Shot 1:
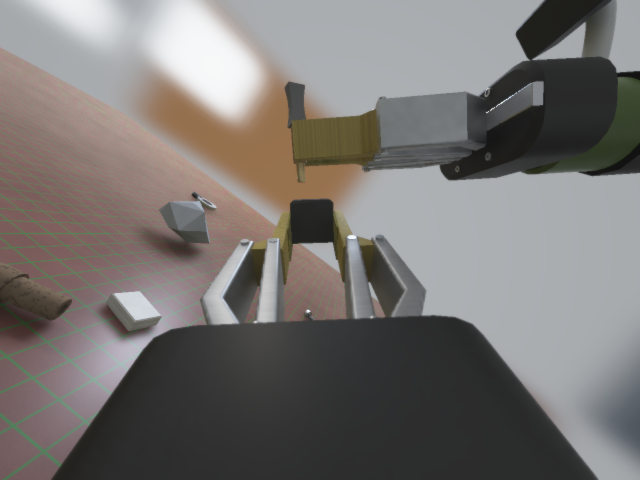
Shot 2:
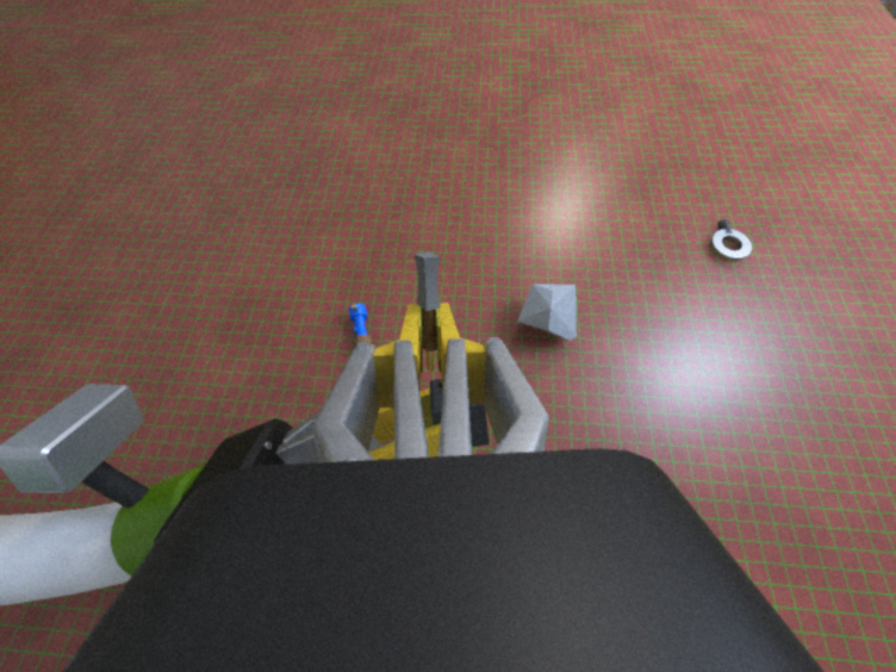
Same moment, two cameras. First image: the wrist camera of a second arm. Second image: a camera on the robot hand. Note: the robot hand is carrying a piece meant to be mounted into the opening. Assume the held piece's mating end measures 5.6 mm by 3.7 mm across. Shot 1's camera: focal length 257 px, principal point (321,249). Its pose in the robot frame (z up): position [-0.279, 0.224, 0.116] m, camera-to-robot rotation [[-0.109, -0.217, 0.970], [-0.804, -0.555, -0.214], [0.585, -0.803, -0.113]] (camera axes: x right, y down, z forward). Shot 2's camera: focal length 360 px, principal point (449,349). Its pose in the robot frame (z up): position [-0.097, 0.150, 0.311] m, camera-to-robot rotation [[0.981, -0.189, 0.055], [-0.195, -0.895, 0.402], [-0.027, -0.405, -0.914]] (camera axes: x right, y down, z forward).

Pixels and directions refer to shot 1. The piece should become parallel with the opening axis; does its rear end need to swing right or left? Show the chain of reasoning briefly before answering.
Tip at (301,182)
50 mm back along its center line: (296,105)
If it were straight, that would be at (298,101)
The difference has a component of 2.3 px left
At about 1.54 px/mm, that's 2.3 / 1.54 = 1.5 mm
Its rear end leans asin(1.5 / 50) = 2° that way, so its tip points right
Answer: right
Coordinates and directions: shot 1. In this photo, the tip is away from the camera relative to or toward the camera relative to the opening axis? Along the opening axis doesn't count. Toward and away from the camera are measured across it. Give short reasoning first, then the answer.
Shot 1: tip at (301,182), opening at (301,200)
Shot 2: tip at (430,368), opening at (441,384)
Let g be the gap along the axis, d the offset away from shot 1's camera, and s the offset to the right in shot 1
s ≈ 0.3 mm
In shot 1 it looks 11.9 mm out along the axis: 1.0 g + 0.03 d = 11.9
In shot 2 it looks -4.1 mm across the axis (right is positive): 1.0 d - 0.02 s = -4.1
Solving: g = 12.0 mm, d = -4.1 mm
Answer: toward
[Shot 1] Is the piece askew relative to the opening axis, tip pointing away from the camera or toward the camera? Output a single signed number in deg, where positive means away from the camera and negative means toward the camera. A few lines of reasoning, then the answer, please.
Tip at (301,182)
50 mm back along its center line: (296,105)
If it were straight, that would be at (298,101)
The difference has a component of 3.5 px away from the camera
At about 0.52 px/mm, that's 3.5 / 0.52 = 6.7 mm
Its rear end leans asin(6.7 / 50) = 8° that way, so its tip points toward the camera
Answer: -8
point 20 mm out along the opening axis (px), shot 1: (300,170)
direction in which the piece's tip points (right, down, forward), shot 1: [0.07, 0.99, 0.09]
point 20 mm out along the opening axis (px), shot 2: (435,354)
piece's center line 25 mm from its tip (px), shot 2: (429,326)
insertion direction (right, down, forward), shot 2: [0.14, 0.87, 0.48]
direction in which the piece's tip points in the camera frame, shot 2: [0.01, 0.90, 0.44]
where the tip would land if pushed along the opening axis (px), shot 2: (434,386)
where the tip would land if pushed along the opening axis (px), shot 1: (302,200)
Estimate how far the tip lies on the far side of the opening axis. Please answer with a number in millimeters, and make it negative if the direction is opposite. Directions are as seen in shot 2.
-0.1
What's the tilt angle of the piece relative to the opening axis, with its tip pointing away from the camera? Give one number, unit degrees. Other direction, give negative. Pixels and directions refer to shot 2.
-1
